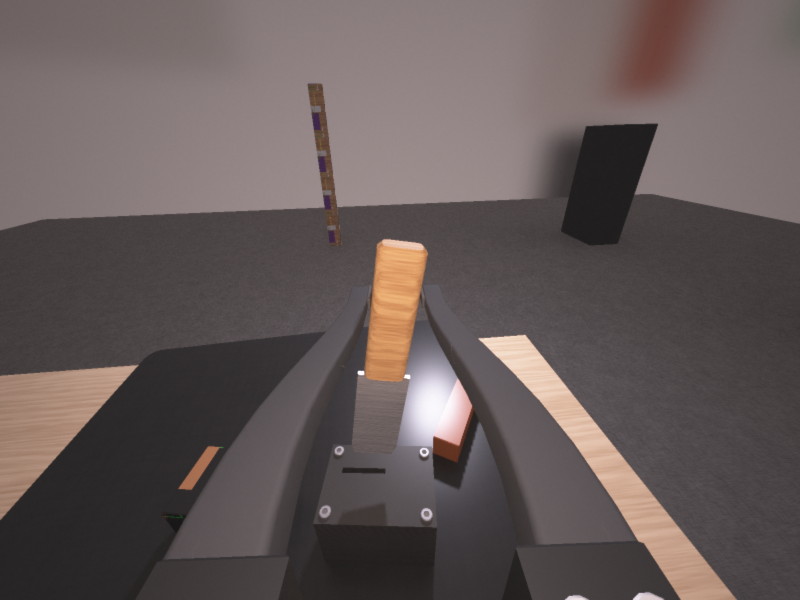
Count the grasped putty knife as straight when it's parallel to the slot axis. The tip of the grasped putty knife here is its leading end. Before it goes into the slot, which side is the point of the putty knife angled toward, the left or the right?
It's angled toward the left.
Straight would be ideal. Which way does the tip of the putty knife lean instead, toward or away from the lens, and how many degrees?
Away from the lens, 1.9°
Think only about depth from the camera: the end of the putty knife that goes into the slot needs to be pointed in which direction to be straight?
Toward the camera
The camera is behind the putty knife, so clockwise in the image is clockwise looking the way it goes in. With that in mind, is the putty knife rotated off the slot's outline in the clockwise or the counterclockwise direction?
It's rotated off in the counterclockwise direction.
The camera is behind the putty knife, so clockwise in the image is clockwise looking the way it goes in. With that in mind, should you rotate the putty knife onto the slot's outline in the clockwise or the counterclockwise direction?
Rotate it in the clockwise direction.
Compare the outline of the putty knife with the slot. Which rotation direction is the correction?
Clockwise
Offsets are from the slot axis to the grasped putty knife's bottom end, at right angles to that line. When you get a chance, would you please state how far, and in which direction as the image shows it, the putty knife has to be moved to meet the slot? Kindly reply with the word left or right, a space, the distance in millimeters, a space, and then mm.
left 7.0 mm
